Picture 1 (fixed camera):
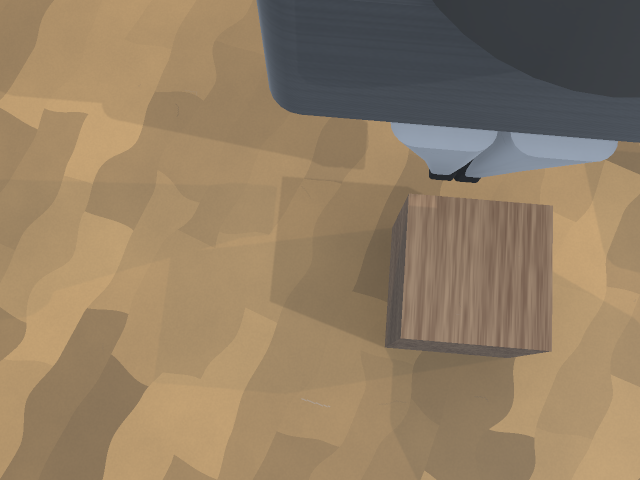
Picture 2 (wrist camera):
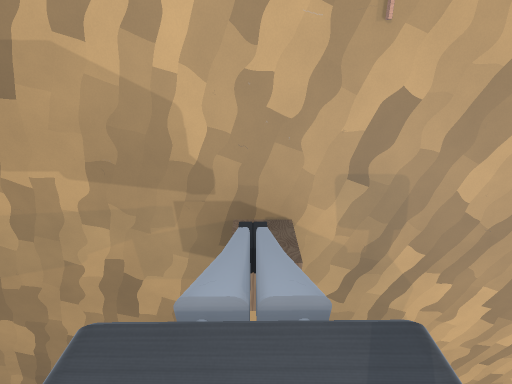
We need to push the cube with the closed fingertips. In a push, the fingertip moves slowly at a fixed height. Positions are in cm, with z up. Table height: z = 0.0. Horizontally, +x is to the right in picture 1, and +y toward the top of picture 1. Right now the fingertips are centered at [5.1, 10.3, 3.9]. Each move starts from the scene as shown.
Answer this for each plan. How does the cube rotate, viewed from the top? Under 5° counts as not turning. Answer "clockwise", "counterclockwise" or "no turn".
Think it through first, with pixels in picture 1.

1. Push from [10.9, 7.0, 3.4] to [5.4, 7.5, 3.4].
Center of mass: [462, 282]
Path: [627, 253] to [465, 239]
Looking along the push, its line passes 1.3 cm right of the center of mass.
Pushing on the right turns it counterclockwise.
Answer: counterclockwise

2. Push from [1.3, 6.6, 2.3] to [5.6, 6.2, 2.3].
Center of mass: [462, 282]
Path: [339, 271] to [462, 282]
The line of the push goes through the center of mass.
That leaves almost no lever to turn it.
Answer: no turn

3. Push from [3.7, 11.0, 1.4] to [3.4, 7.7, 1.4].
Center of mass: [462, 282]
Path: [401, 160] to [396, 246]
Looking along the push, its line passes 2.3 cm right of the center of mass.
Pushing on the right turns it counterclockwise.
Answer: counterclockwise

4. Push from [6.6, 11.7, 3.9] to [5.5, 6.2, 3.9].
Center of mass: [462, 282]
Path: [494, 117] to [470, 274]
Looking along the push, its line passes 0.1 cm right of the center of mass.
That leaves almost no lever to turn it.
Answer: no turn

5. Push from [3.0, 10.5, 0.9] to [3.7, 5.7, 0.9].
Center of mass: [462, 282]
Path: [383, 177] to [405, 302]
Looking along the push, its line passes 1.9 cm right of the center of mass.
Pushing on the right turns it counterclockwise.
Answer: counterclockwise
